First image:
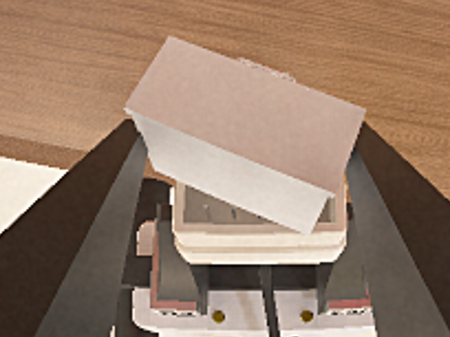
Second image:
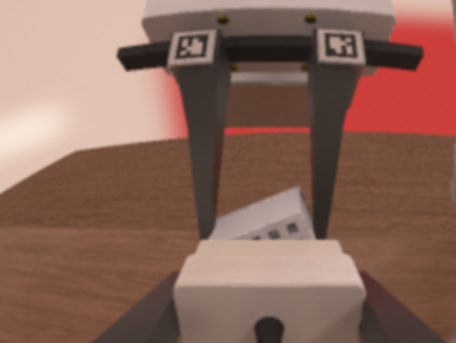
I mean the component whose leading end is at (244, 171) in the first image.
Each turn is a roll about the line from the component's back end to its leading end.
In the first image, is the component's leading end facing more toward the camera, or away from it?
Away
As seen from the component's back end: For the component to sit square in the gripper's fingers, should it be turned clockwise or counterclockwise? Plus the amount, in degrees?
Counterclockwise, 23 degrees
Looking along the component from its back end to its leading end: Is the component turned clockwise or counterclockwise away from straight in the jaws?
Clockwise
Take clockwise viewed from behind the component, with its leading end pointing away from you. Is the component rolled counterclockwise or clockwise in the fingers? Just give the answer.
Clockwise
